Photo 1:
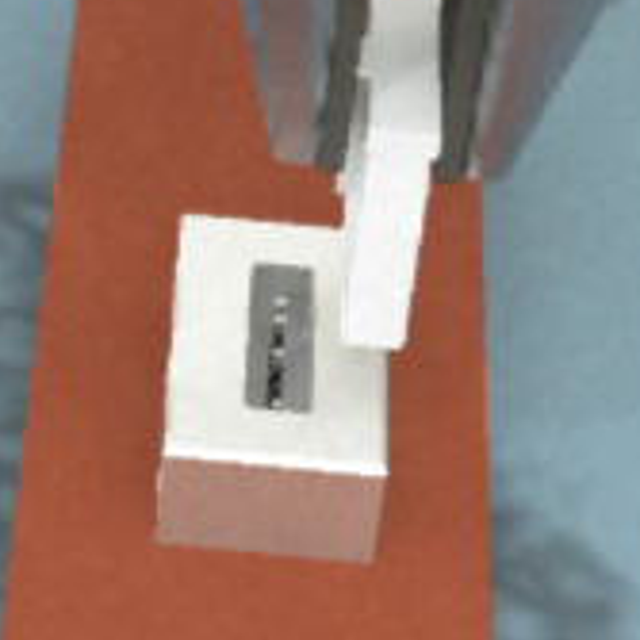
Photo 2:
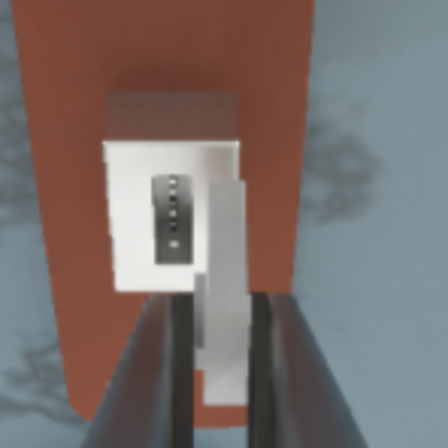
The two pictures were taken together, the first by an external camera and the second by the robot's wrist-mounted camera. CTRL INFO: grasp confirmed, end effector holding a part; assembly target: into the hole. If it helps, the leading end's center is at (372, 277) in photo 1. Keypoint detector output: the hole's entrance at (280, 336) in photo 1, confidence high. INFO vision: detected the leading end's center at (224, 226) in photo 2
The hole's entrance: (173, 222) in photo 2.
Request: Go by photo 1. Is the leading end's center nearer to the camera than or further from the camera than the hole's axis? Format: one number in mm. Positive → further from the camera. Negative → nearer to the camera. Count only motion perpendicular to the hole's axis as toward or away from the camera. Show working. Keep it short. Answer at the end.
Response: Photo 1: leading end at (372, 277), hole at (280, 336)
Photo 2: leading end at (224, 226), hole at (173, 222)
Let g be the gap along the axis, d the offset away from photo 1's camera, and s the offset to the right in photo 1
s ≈ 6.1 mm
In photo 1 it looks 5.2 mm out along the axis: 0.78 g + 0.62 d - 0.01 s = 5.2
In photo 2 it looks 0.3 mm out along the axis: 0.75 g - 0.66 d + 0.03 s = 0.3
Solving: g = 3.6 mm, d = 3.9 mm
Answer: 3.9
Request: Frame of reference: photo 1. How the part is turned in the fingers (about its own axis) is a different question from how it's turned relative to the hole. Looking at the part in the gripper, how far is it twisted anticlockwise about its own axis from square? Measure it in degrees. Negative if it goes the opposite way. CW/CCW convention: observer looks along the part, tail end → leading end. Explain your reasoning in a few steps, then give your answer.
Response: Across its leading end, its midline runs from (342, 274) to (402, 280)
Square in the fingers, that would run from (342, 274) to (402, 280)
So it's rolled about 0°
Answer: 0
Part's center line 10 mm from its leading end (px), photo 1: (388, 168)
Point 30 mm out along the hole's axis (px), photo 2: (169, 424)
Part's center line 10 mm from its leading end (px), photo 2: (225, 290)
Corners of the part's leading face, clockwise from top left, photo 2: (206, 178), (244, 178), (241, 269), (205, 269)
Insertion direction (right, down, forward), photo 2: [0.00, -0.77, 0.64]
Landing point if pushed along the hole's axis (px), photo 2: (224, 204)
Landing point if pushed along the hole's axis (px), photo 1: (366, 315)
